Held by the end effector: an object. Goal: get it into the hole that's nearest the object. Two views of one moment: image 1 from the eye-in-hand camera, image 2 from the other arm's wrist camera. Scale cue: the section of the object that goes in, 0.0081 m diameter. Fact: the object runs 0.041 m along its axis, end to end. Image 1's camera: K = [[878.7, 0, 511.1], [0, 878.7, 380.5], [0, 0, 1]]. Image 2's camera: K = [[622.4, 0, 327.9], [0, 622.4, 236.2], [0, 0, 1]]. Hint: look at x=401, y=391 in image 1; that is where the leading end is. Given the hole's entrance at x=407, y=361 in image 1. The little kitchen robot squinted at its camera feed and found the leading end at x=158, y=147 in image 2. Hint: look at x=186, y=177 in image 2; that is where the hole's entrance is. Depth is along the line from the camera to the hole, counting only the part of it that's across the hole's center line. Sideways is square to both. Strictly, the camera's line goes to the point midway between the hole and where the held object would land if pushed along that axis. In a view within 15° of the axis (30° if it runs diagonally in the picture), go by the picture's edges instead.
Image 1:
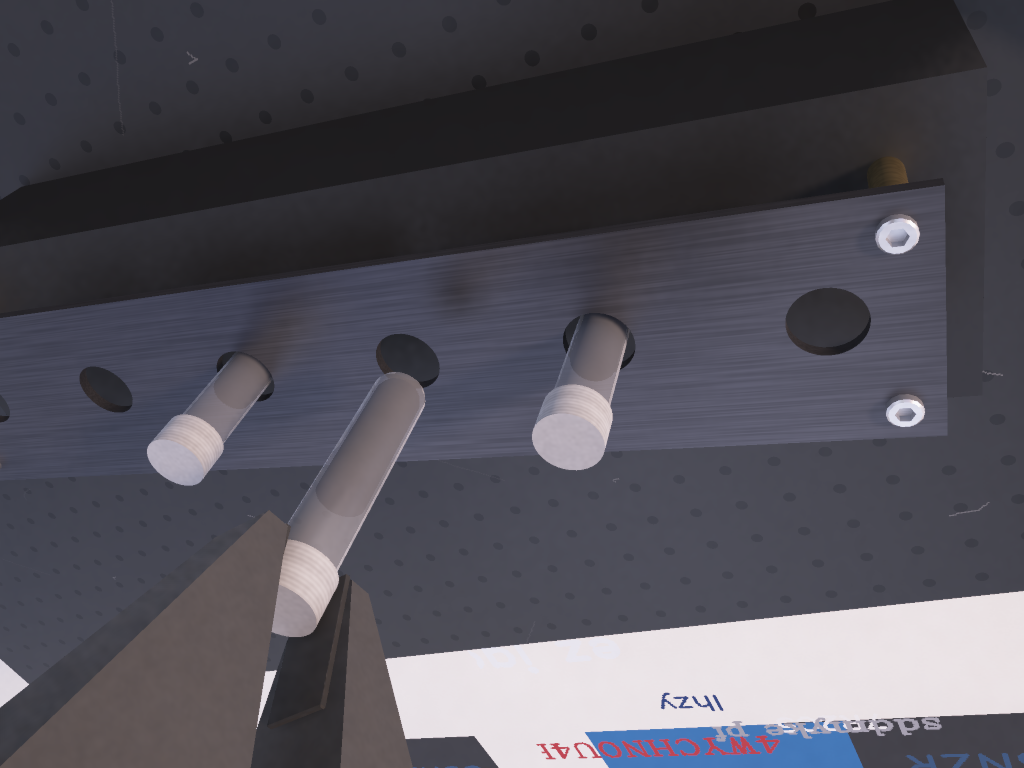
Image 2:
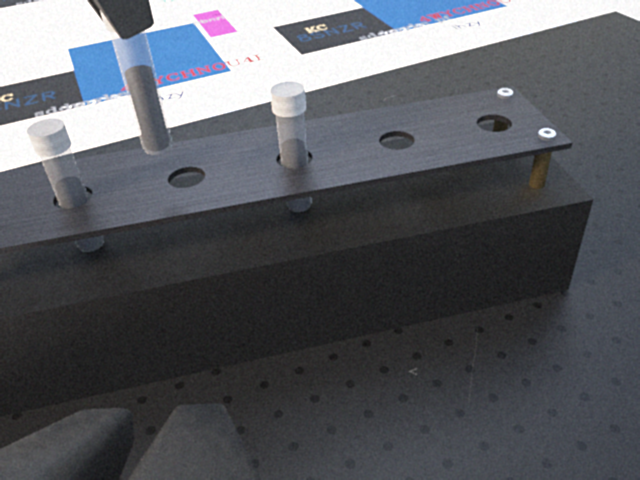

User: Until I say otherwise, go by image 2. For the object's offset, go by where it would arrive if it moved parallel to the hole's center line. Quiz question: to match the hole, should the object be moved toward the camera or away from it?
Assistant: Away from it
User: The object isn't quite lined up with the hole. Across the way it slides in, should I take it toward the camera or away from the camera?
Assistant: away
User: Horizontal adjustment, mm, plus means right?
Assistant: 5.6 mm
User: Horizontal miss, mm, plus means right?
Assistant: -5.6 mm
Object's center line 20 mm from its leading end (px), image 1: x=348, y=484
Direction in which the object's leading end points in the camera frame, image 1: [0.25, -0.59, 0.76]
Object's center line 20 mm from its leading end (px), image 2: x=140, y=80
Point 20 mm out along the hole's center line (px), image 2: x=172, y=116
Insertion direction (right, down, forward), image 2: [0.05, 0.76, 0.64]
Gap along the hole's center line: 0.0131 m
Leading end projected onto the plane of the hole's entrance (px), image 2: x=168, y=186
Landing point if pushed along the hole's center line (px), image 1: x=430, y=341
